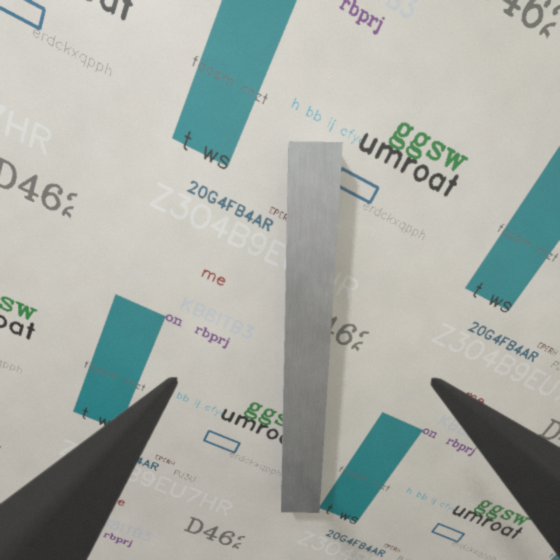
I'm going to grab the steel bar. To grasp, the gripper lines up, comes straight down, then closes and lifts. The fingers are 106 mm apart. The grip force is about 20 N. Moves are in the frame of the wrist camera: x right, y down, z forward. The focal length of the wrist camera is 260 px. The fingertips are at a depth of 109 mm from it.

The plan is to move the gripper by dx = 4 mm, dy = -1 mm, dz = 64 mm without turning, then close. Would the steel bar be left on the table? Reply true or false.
false

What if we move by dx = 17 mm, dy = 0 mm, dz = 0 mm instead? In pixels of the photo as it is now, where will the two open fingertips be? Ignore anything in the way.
[218, 380] and [472, 381]

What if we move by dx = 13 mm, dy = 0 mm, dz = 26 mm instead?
[223, 361] and [426, 361]

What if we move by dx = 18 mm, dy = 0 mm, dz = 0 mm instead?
[221, 380] and [474, 381]
